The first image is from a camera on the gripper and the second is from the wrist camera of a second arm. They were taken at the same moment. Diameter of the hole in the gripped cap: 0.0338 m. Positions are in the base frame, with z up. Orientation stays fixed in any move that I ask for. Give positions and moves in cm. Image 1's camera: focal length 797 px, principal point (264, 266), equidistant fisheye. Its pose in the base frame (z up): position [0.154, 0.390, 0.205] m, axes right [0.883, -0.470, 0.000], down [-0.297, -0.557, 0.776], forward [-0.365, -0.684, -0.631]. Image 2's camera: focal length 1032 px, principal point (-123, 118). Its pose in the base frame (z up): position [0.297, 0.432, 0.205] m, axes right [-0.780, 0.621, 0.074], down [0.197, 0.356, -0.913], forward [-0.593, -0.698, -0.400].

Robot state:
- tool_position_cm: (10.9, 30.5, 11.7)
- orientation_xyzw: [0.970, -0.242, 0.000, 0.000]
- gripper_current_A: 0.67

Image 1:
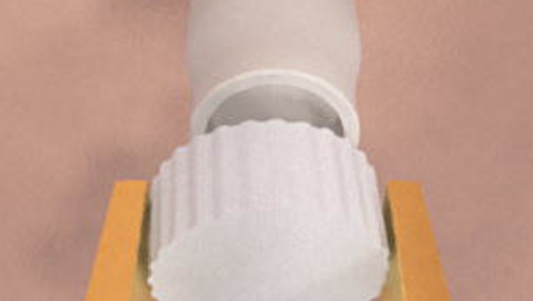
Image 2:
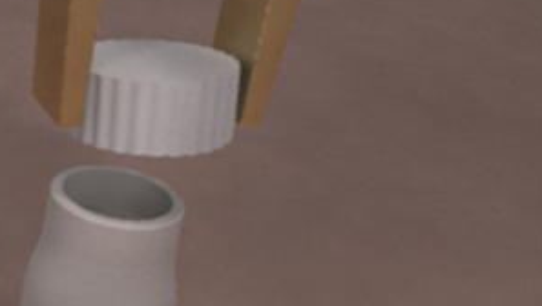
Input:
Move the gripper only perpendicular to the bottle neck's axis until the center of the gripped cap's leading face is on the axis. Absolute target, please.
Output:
(10.9, 30.1, 11.7)
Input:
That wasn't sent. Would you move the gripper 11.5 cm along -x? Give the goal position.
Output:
(-0.6, 30.5, 11.7)
